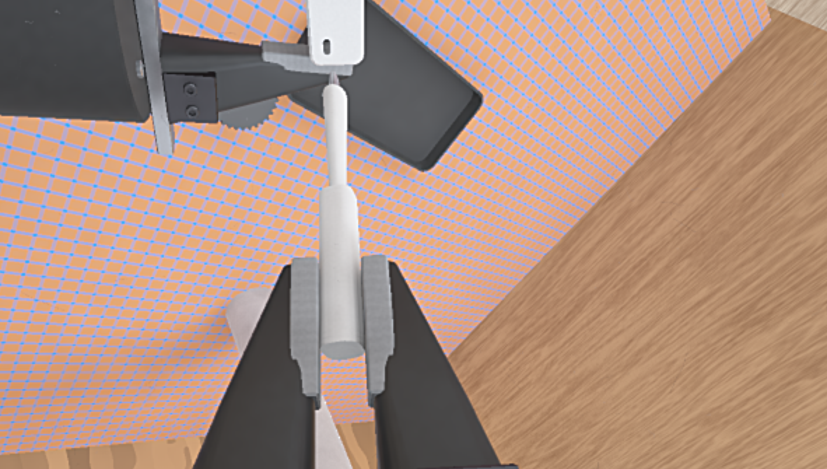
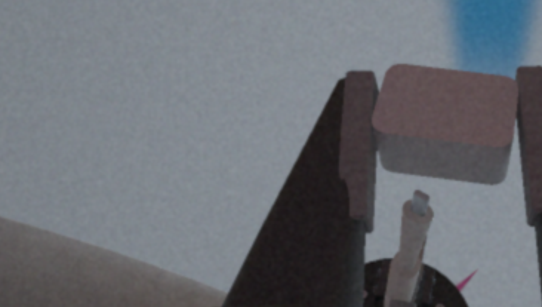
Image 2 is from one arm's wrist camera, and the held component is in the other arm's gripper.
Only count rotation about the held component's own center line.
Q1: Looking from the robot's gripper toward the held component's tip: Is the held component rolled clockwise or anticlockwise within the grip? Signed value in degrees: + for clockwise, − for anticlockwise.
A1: -18
